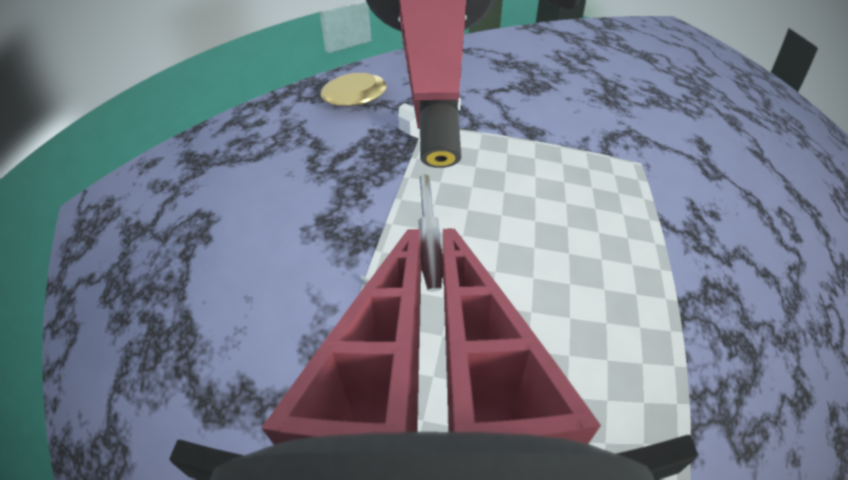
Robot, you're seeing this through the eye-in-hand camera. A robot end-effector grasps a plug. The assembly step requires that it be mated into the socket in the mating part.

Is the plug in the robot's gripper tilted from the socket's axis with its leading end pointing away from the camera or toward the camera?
away

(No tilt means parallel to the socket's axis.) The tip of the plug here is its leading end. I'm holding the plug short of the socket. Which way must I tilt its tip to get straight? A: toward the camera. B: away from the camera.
A

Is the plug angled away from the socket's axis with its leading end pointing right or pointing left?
left

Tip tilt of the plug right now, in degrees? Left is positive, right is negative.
+4°

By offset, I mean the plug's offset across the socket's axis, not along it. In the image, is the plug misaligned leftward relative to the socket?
Yes

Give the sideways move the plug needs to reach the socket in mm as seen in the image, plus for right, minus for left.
+6.0 mm

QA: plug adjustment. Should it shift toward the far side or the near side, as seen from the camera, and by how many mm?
Near side, 7.3 mm

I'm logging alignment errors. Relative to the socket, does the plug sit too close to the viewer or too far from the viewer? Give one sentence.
It sits too far from the viewer.
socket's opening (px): x=440, y=158
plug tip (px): x=424, y=176
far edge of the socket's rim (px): x=440, y=161
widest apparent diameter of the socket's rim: 13 px
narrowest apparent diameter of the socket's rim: 7 px
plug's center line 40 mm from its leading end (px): x=433, y=282
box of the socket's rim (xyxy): [434, 155, 447, 161]
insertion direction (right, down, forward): [-0.01, -0.95, 0.30]
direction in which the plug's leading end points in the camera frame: [-0.07, -0.93, 0.37]
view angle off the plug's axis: 58°
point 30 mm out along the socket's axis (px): x=443, y=240
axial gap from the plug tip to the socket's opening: 0.0030 m
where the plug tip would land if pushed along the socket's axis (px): x=424, y=169
